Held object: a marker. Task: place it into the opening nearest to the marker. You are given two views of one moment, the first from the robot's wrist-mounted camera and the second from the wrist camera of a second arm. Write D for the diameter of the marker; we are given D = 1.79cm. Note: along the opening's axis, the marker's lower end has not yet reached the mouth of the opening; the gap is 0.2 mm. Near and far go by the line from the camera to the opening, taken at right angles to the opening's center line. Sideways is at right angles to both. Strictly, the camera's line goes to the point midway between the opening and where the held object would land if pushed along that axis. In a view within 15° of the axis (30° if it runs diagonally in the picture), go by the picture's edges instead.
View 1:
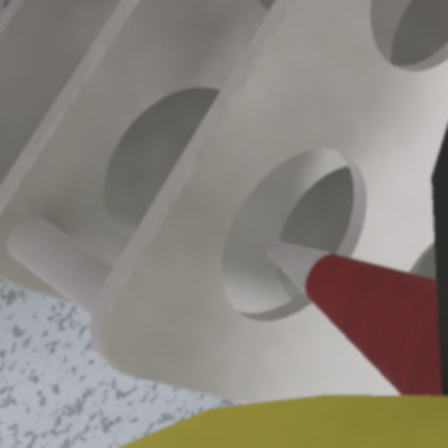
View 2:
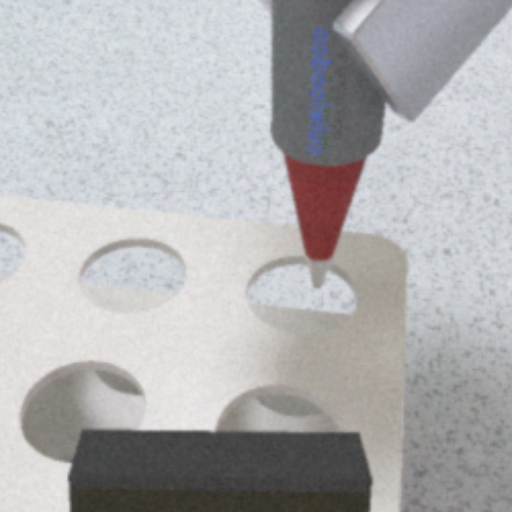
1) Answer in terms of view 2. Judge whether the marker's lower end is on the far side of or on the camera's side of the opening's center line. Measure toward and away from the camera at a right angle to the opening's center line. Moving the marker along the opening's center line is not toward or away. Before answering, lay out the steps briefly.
View 2: leading end at (317, 285), opening at (301, 293)
View 1: leading end at (273, 248), opening at (298, 234)
Let g be the gap along the axis, d the offset away from view 2's camera, and s the offset to the right in view 2
s ≈ 2.8 mm
In view 2 it looks 1.7 mm out along the axis: 0.71 g + 0.71 d - 0.01 s = 1.7
In view 1 it looks 2.6 mm across the axis (down is positive): 0.99 d + 0.13 s = 2.6
Solving: g = 0.2 mm, d = 2.3 mm
Answer: Far side
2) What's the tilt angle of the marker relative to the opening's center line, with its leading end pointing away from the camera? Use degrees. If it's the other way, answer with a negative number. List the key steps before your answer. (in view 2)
If it were straight, the marker would be seen about 46° from end-on
It's seen about 45° from end-on
Its tail end leans 46 - 45 = 1° towards the camera, so its leading end points away from the camera
Answer: 1
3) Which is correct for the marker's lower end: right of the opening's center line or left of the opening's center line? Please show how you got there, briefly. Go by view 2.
Leading end at (317, 285), opening at (301, 293)
Gap along the axis ≈ 0.2 mm
Pushed straight in, it lands at (317, 286)
Its miss has a component of 15.1 px right
Scale that way ≈ 5.35 px/mm
Offset = 15.1 / 5.35 = 2.8 mm
Answer: Right
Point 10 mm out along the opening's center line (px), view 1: (354, 267)
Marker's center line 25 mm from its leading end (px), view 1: (427, 336)
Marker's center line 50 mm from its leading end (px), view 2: (331, 50)
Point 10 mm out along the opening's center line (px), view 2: (303, 253)
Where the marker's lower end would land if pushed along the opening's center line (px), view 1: (272, 247)
